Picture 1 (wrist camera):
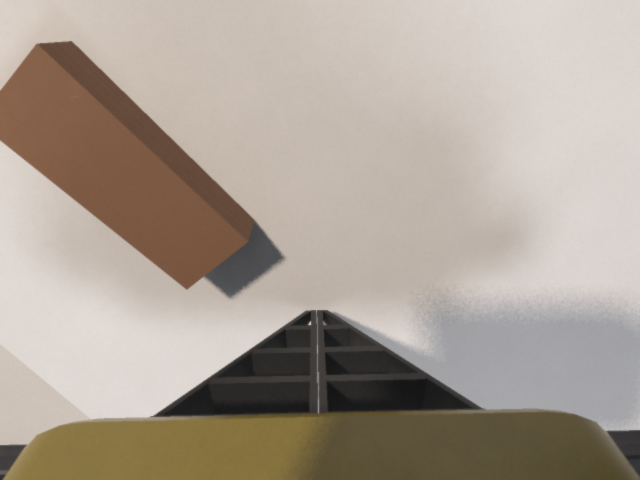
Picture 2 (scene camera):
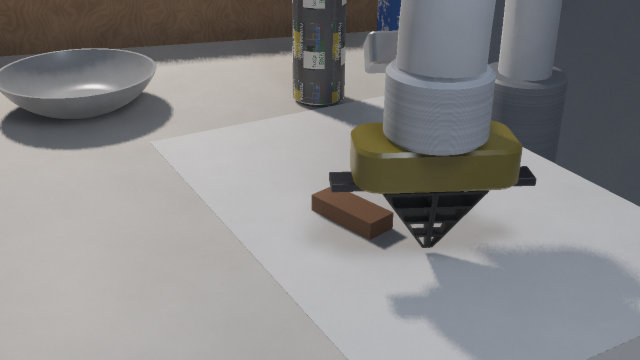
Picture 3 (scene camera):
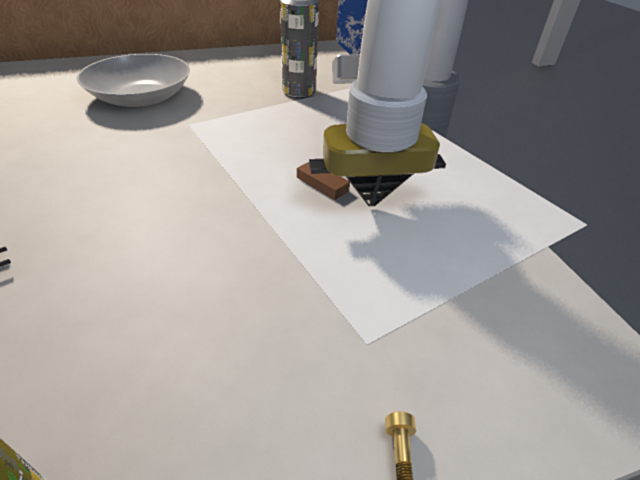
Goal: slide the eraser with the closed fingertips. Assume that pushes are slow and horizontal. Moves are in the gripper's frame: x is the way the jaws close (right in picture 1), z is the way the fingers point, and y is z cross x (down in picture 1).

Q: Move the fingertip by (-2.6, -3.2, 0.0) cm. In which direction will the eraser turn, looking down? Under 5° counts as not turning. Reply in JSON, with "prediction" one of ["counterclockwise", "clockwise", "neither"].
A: {"prediction": "neither"}
